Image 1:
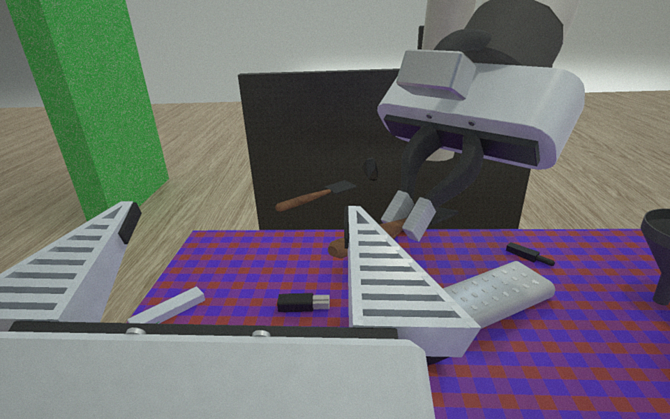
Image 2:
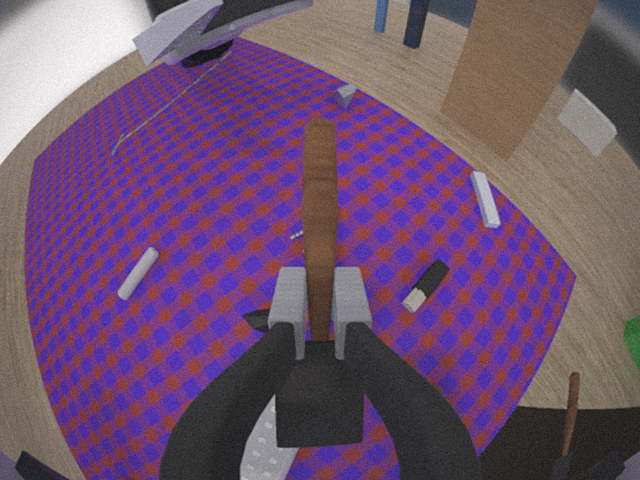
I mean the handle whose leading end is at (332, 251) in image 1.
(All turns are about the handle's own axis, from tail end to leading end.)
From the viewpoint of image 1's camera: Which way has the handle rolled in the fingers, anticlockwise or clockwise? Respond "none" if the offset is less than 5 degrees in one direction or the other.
anticlockwise

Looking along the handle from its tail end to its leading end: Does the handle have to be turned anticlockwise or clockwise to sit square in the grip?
anticlockwise
